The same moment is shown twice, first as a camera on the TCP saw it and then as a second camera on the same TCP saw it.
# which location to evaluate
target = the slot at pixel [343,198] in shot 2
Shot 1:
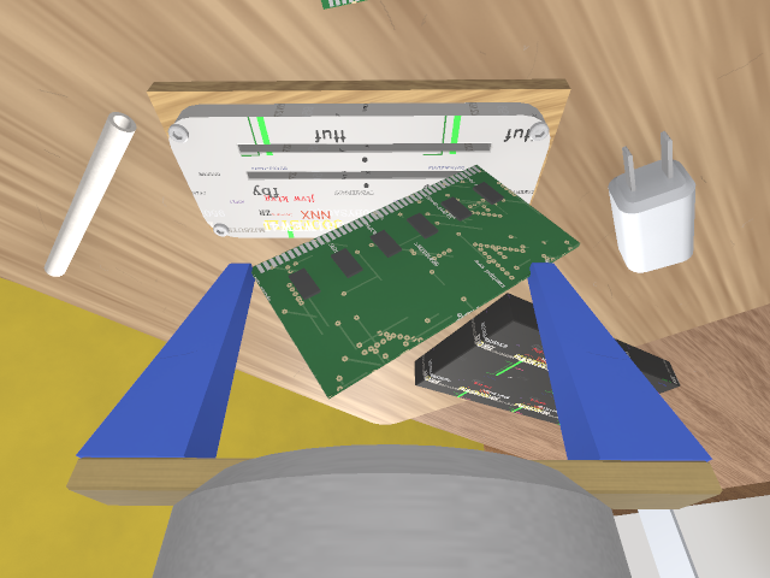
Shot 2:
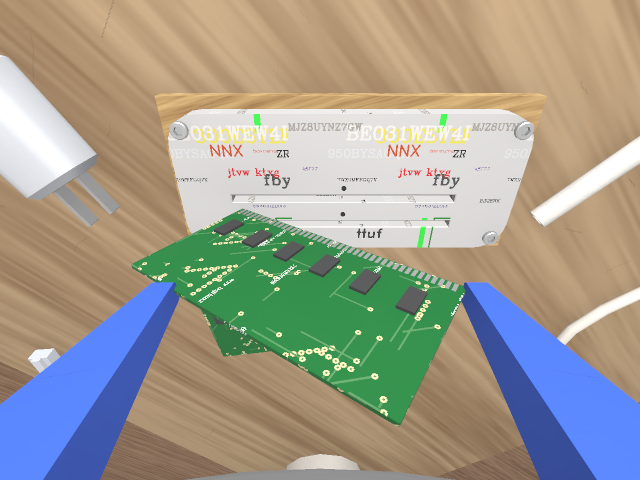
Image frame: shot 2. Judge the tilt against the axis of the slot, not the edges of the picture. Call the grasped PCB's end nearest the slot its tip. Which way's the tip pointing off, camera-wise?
Away from the camera.
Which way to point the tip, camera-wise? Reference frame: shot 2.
Toward the camera.
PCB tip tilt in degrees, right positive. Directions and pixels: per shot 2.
34
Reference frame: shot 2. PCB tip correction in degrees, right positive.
-34
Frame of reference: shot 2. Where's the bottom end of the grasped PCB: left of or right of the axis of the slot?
left
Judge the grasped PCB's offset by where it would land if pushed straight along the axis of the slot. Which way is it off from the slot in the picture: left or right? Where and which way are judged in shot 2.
Left
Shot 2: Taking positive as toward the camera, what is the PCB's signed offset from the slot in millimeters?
-3.8 mm
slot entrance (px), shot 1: (365, 175)
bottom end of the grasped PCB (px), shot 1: (374, 212)
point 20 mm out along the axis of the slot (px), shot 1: (363, 210)
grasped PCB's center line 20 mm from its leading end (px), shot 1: (410, 248)
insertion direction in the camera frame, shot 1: [0.01, -0.79, 0.62]
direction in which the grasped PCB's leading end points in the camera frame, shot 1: [-0.56, -0.66, 0.51]
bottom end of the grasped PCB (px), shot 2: (335, 242)
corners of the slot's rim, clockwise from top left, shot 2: (233, 195), (453, 195), (452, 202), (234, 202)
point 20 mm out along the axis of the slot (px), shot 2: (346, 223)
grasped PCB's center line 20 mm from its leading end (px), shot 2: (300, 270)
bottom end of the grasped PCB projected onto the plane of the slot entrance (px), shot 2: (332, 208)
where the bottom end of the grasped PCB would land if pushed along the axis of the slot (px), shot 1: (376, 165)
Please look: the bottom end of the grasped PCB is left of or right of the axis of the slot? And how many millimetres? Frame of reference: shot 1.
3.9 mm right
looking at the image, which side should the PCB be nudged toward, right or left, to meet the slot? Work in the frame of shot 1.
left
